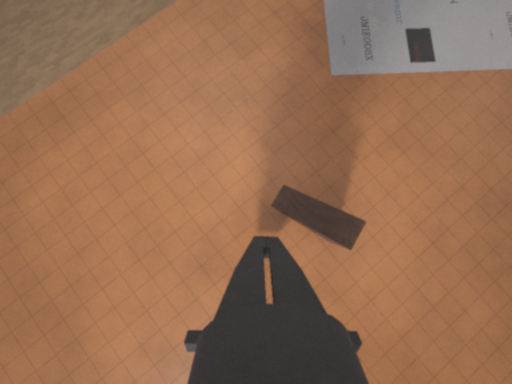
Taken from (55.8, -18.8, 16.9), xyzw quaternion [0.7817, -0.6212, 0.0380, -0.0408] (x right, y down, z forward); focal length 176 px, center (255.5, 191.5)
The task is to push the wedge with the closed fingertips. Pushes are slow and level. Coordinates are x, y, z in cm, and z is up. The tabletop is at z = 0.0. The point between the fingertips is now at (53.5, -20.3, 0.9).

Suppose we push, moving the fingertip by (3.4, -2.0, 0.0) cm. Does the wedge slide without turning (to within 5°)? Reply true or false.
false
